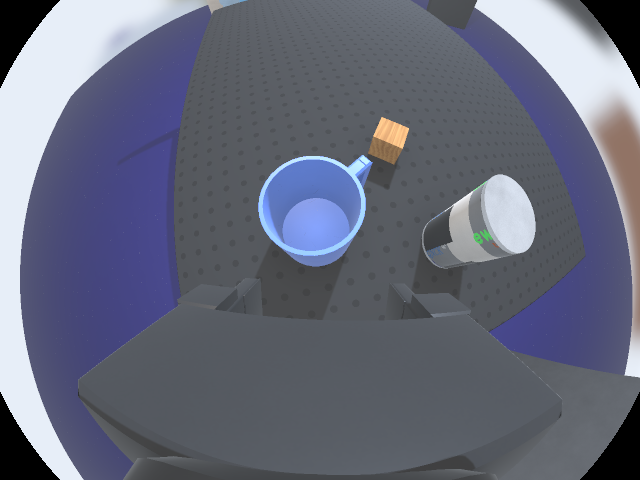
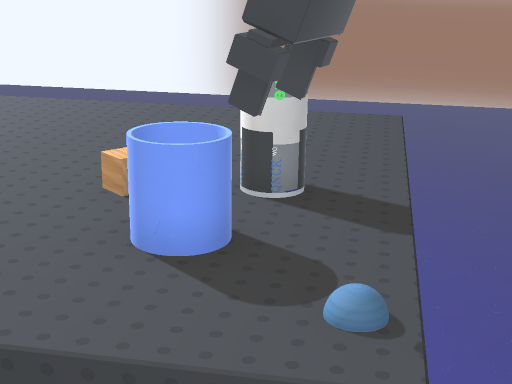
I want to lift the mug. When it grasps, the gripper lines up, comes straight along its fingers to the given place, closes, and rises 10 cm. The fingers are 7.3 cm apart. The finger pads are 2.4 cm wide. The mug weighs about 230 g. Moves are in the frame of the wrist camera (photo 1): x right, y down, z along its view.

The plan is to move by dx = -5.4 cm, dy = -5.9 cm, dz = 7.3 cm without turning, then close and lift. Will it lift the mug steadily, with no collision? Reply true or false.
true
